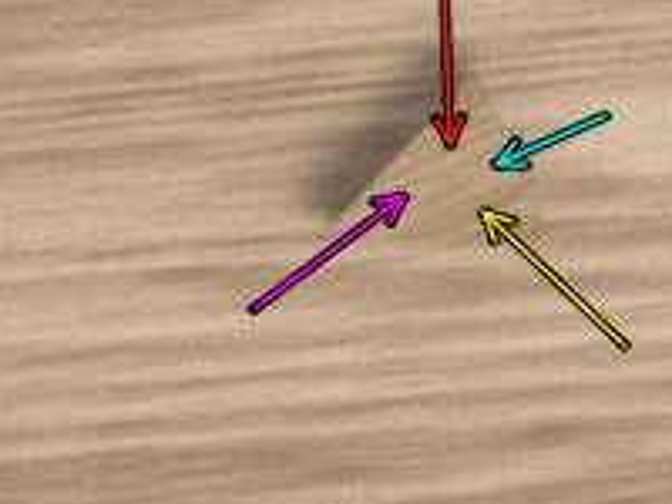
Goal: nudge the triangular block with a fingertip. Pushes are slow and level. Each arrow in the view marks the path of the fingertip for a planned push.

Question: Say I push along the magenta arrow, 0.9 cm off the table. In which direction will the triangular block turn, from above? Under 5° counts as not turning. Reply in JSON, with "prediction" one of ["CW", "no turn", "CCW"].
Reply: {"prediction": "CW"}
